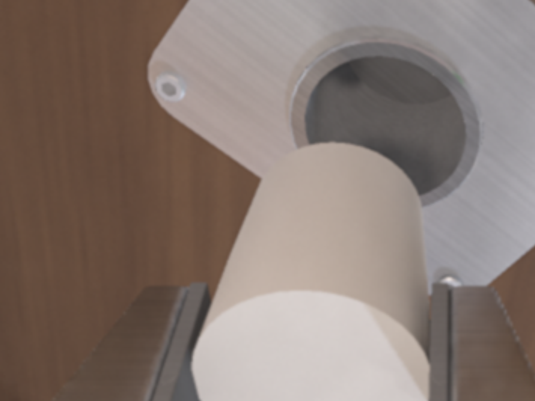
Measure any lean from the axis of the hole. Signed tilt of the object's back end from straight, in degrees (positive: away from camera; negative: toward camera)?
-2°
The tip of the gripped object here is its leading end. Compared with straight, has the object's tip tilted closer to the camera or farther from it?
Farther from the camera.
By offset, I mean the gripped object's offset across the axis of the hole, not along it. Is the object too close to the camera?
Yes.
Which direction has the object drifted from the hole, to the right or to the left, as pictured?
It has drifted to the left.
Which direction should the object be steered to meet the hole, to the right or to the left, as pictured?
It should be steered to the right.
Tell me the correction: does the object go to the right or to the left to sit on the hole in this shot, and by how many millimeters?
To the right, 3.3 millimeters
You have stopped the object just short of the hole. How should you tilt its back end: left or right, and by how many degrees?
Left, 5°
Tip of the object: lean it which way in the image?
Right
